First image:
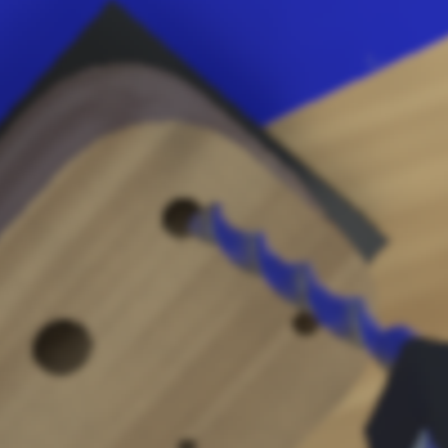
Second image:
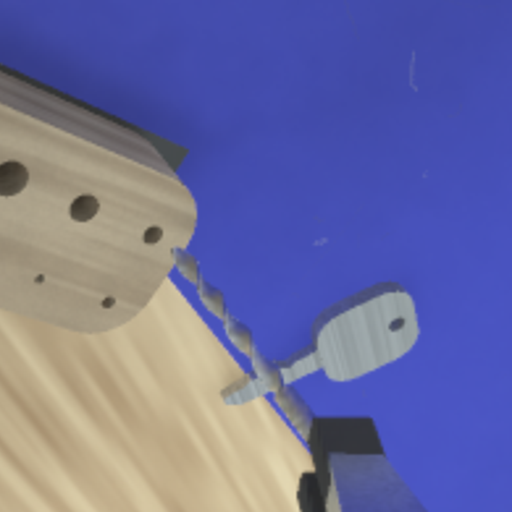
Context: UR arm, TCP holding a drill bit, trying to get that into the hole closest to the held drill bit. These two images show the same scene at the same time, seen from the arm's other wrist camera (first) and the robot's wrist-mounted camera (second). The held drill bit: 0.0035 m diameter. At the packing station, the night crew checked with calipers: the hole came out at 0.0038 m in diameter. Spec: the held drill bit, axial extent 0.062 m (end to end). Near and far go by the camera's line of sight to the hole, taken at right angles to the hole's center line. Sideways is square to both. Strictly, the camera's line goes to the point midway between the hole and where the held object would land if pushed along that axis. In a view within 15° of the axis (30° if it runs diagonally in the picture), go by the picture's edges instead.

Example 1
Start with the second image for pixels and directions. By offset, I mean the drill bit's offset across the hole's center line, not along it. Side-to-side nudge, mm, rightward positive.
-1.8 mm
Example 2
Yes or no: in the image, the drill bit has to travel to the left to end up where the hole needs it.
Yes
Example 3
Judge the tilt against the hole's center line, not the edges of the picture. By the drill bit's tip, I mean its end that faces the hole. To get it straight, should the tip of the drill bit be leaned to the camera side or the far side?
Lean it 10° to the far side.
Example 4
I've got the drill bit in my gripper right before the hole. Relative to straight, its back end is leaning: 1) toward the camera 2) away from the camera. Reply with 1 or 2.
2
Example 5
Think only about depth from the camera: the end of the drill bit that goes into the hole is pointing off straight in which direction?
Toward the camera
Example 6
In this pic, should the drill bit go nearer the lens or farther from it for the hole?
Nearer
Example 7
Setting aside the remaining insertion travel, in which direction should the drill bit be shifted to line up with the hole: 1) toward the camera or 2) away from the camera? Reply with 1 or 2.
1
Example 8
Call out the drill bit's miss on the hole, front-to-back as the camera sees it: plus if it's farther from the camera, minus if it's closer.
+1.2 mm
